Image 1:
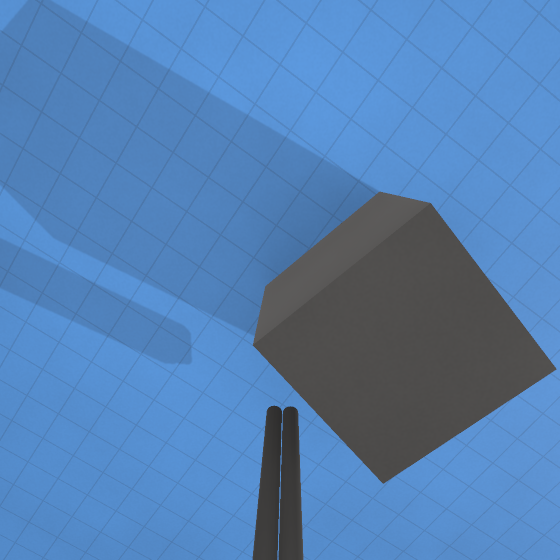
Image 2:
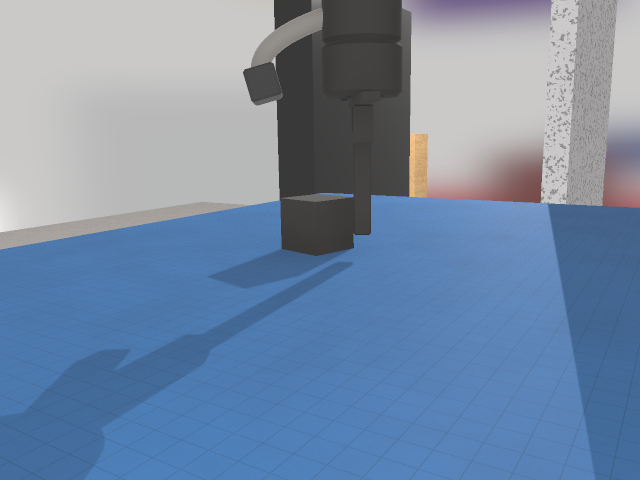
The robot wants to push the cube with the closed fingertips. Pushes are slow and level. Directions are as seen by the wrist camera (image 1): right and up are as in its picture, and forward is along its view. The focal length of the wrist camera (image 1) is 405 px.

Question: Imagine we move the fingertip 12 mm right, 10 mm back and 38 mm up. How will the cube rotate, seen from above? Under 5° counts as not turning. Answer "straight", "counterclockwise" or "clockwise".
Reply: clockwise

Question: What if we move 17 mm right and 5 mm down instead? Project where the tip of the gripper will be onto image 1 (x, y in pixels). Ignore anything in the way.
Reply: (344, 443)

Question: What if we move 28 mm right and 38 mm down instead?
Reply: (381, 559)
